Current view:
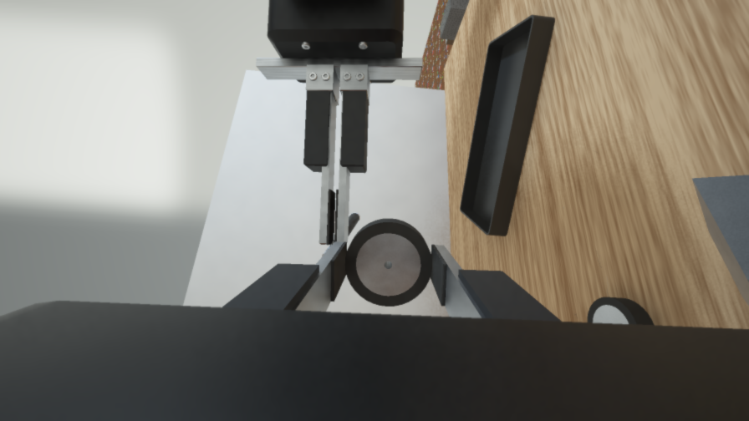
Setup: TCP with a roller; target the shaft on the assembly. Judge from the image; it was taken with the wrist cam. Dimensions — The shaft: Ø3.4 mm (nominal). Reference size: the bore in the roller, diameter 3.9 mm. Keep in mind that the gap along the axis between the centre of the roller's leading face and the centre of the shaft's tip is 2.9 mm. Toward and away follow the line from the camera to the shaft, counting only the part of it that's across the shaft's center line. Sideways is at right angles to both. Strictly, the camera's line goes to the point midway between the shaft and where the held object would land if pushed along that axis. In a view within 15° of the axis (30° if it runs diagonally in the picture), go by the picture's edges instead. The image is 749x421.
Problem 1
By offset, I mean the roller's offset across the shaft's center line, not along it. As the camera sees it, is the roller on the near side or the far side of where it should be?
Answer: the near side
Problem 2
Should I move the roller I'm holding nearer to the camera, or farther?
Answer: I should move it farther.
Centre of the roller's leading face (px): (388, 257)
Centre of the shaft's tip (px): (324, 256)
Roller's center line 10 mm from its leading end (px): (388, 263)
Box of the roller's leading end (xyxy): [348, 218, 428, 295]
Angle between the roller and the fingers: 0.8°
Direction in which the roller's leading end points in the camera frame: [0.05, -0.13, 0.99]
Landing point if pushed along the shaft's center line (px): (388, 256)
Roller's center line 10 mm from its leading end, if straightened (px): (388, 263)
